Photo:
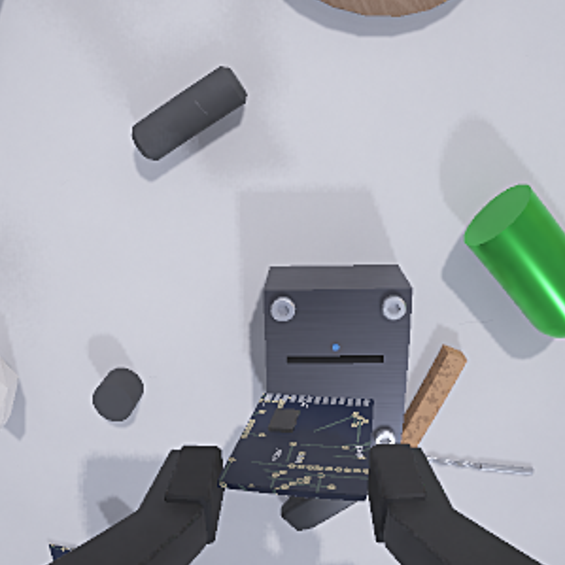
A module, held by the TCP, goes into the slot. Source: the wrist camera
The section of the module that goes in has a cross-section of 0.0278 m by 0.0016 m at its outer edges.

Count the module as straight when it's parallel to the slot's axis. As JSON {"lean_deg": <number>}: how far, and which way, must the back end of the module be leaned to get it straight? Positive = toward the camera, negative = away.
{"lean_deg": -4}
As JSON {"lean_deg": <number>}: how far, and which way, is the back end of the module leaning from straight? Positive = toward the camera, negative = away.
{"lean_deg": 4}
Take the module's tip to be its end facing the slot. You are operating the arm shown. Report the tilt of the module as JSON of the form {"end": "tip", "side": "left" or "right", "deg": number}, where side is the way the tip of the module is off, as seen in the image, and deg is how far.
{"end": "tip", "side": "right", "deg": 7}
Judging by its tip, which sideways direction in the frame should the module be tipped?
Left
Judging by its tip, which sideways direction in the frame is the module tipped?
Right
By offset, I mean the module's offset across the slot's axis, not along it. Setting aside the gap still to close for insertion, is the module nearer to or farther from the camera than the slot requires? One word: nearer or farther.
nearer
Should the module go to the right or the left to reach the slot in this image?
The right
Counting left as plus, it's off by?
5 mm
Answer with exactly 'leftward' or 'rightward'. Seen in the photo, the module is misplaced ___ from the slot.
leftward
